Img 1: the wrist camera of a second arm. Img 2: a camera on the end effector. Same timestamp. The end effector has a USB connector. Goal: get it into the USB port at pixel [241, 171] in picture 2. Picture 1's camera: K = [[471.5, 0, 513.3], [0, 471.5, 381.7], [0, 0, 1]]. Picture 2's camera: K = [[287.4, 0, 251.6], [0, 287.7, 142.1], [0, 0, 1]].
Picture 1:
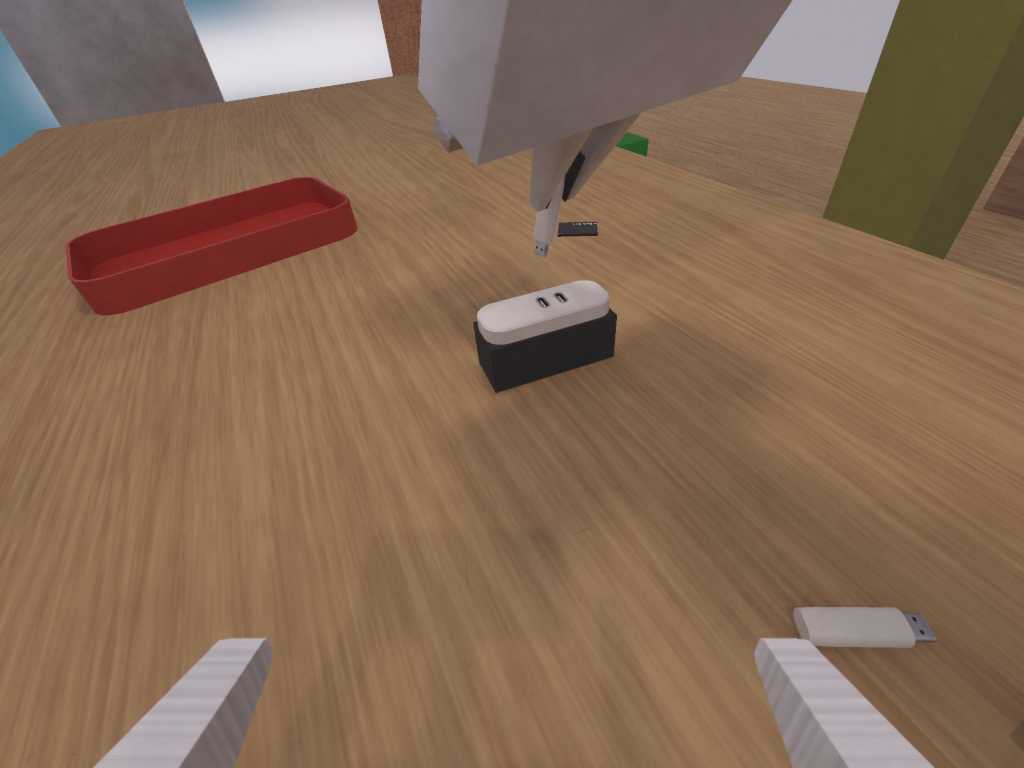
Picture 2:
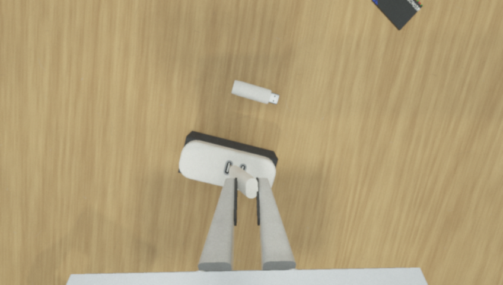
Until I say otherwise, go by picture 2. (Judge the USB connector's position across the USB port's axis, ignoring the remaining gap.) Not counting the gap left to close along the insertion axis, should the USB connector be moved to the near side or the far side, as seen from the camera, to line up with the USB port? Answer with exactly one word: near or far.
far
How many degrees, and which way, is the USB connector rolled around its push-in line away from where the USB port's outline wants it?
15° counterclockwise.
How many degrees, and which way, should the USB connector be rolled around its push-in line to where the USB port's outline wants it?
15° clockwise.
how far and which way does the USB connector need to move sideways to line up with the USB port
7.2 mm right
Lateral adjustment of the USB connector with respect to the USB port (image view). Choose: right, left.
Right
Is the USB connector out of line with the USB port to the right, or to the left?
left
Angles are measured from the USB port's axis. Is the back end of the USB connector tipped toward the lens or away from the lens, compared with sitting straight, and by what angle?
Toward the lens, 3°
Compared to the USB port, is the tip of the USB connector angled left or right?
Left.
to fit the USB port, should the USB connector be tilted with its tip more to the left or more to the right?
right
